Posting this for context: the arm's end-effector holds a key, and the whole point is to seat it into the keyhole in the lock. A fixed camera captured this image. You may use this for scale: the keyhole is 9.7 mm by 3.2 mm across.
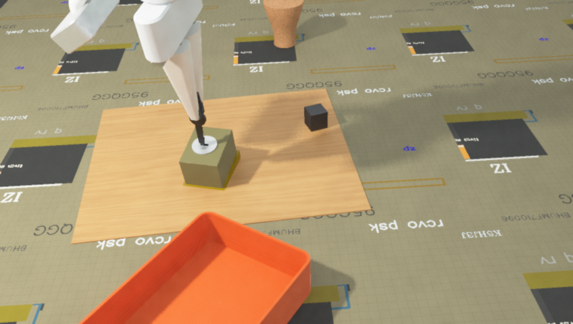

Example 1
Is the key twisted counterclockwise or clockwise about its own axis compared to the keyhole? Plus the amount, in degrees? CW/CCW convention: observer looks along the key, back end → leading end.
Can't tell exactly from this view: somewhere between 29° clockwise and 13° counterclockwise. I'd look again from closer, or from another side.
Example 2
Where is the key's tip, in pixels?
[203, 144]
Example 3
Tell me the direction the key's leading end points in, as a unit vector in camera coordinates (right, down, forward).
[0.05, 0.69, 0.72]
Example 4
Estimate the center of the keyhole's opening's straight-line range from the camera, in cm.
66.3 cm
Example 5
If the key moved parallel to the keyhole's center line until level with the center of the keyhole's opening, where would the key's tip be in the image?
[203, 145]
